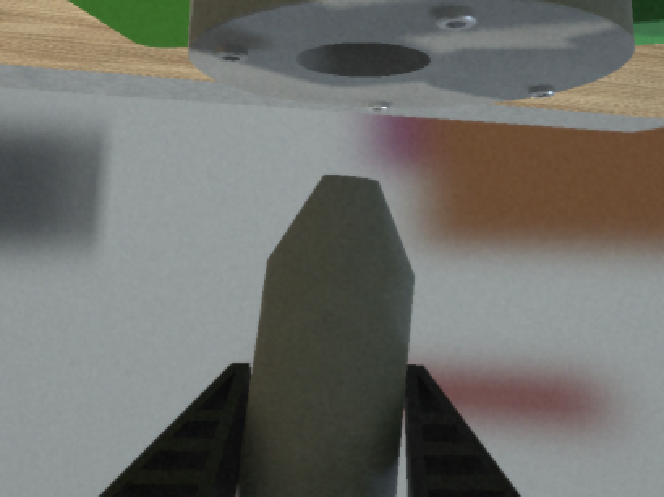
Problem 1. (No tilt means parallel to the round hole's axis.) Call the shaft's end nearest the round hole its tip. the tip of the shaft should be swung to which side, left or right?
left
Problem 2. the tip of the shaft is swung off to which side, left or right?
right
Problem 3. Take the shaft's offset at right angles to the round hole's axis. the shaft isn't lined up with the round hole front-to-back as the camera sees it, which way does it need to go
back, away from the camera
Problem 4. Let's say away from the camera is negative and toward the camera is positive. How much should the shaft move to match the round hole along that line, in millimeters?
-5.0 mm
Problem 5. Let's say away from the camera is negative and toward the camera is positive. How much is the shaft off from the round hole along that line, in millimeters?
+5.0 mm
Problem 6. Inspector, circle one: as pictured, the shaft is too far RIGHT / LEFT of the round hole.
Left
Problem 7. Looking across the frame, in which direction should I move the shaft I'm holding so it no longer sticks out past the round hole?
To the right.
